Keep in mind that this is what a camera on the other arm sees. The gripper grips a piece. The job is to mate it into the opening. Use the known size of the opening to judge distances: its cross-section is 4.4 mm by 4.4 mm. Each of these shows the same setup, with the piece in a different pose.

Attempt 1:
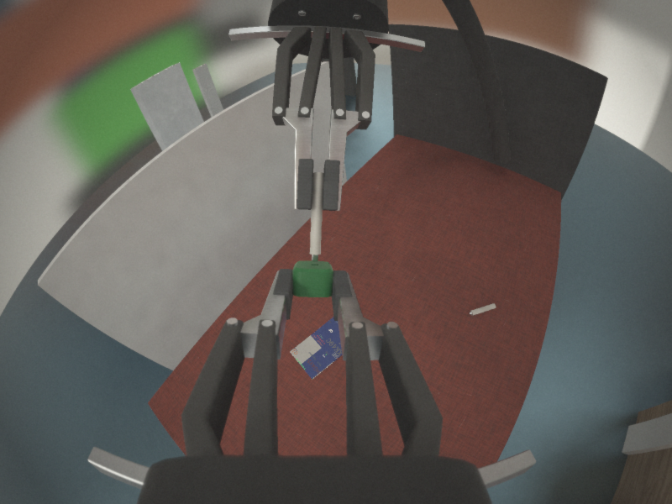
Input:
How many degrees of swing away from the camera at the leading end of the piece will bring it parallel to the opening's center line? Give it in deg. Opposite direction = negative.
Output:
0
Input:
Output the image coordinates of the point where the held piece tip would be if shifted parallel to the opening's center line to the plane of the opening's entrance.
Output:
[314, 264]
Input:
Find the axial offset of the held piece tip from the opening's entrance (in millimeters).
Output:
2.2 mm

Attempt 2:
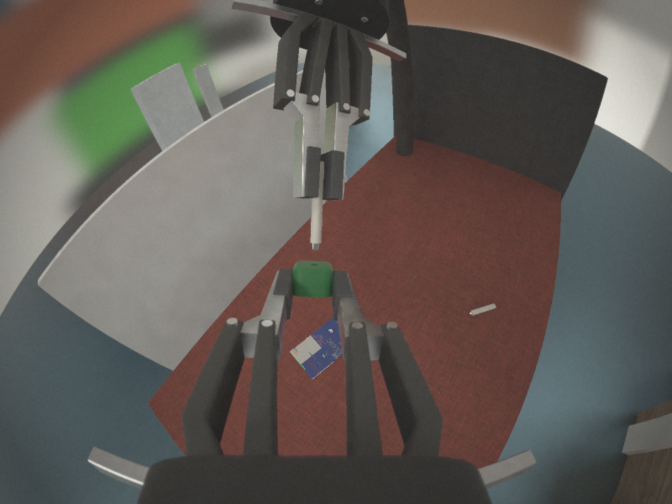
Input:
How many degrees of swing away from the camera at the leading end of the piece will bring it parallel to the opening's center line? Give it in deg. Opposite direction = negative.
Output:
0
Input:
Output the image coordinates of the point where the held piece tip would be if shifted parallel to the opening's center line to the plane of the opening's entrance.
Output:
[314, 264]
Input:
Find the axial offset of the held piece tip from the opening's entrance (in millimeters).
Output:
8.9 mm

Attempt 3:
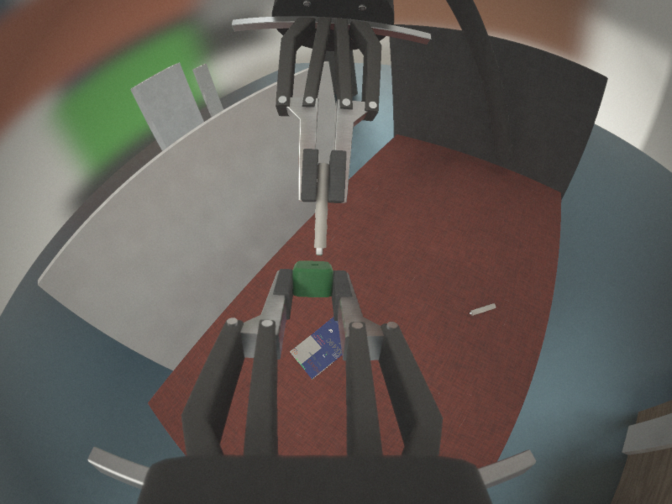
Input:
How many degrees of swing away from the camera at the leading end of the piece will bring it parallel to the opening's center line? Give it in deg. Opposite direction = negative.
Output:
0
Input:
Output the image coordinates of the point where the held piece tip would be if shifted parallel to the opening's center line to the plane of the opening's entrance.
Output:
[319, 266]
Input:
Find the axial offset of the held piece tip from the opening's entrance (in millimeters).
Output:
6.8 mm

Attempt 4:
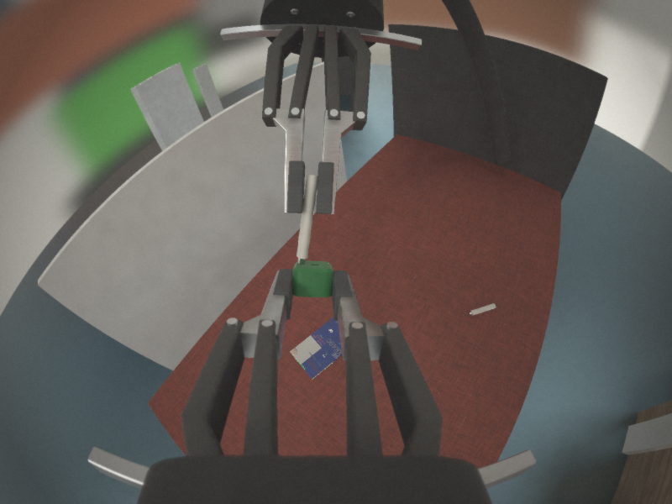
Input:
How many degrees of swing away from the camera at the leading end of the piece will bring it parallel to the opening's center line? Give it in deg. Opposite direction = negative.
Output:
-8
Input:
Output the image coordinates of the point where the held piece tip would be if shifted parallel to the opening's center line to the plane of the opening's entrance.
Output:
[301, 264]
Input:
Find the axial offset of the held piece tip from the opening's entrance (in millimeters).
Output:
0.4 mm

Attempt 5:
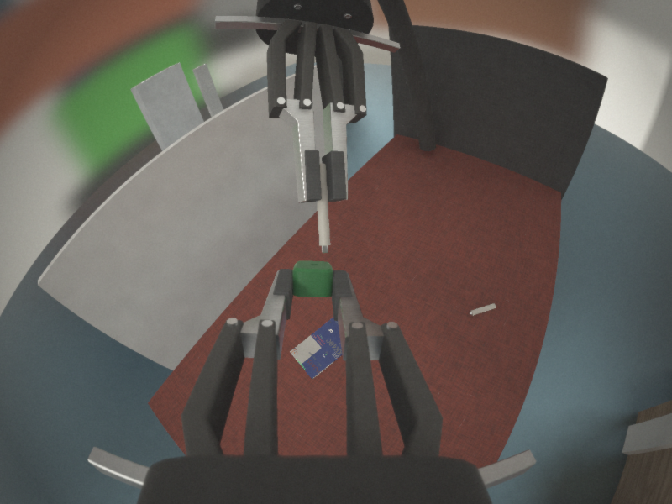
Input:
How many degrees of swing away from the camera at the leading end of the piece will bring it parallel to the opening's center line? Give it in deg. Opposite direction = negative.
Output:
1
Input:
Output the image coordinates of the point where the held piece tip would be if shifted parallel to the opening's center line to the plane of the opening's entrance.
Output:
[324, 265]
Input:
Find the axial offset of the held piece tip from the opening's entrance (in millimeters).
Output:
7.7 mm

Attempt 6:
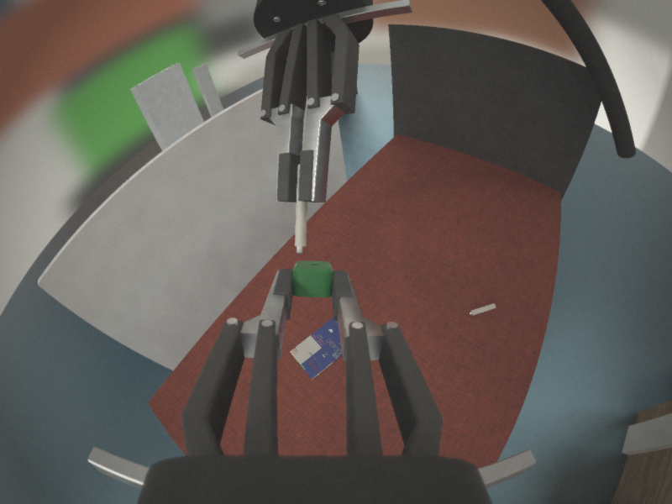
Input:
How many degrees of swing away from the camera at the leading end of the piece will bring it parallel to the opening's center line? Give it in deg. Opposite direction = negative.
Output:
0
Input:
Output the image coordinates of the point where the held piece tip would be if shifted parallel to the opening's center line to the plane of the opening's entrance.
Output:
[300, 264]
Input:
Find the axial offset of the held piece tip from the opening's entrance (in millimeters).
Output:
6.7 mm

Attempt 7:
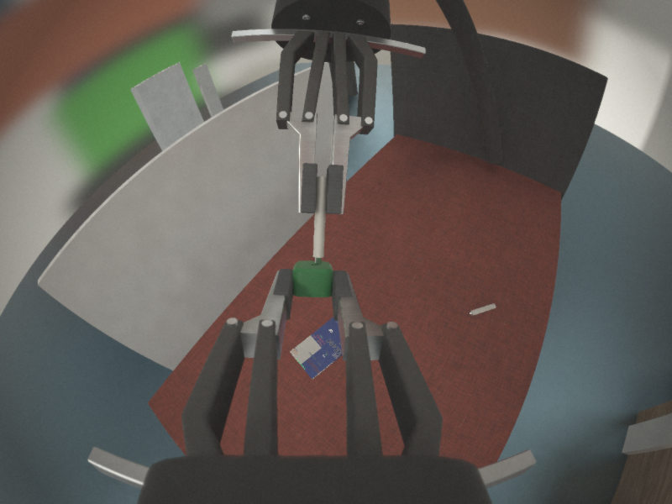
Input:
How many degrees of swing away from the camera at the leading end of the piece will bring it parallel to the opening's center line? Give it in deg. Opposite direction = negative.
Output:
0
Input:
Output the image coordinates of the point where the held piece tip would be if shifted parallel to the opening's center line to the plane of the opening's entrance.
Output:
[318, 264]
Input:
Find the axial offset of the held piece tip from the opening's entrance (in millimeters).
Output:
0.1 mm
